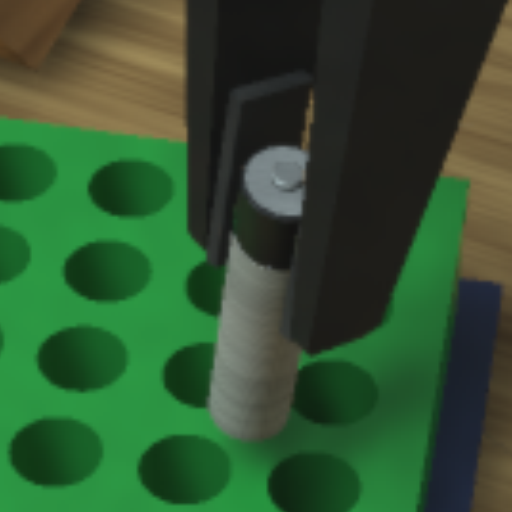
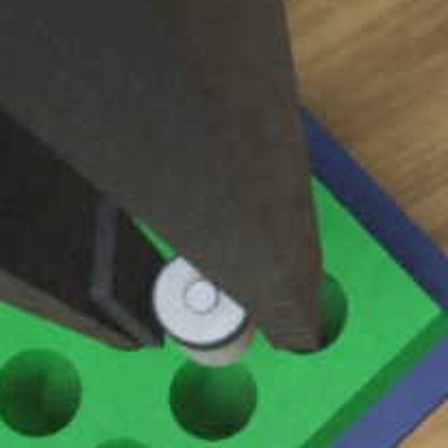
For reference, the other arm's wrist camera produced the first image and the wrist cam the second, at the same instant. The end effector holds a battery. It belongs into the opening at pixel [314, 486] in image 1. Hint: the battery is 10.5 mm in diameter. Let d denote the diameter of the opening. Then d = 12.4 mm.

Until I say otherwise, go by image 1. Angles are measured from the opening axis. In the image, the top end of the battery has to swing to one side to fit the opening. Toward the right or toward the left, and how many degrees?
Toward the left, 6°
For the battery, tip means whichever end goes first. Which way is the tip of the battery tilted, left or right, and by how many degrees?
Left, 6 degrees
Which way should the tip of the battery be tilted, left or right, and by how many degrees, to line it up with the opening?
Right, 6 degrees
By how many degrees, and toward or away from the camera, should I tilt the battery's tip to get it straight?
9 degrees, toward the camera.
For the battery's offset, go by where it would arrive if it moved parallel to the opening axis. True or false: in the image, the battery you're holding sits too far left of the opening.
True
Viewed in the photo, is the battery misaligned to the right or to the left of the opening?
Left
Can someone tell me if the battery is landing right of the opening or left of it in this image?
It's landing left of it.
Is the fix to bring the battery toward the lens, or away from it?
Toward the lens, 6.3 mm.
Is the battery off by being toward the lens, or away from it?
Away from the lens, 6.3 mm.
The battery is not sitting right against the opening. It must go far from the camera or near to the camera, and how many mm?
Near to the camera, by 6.3 mm.
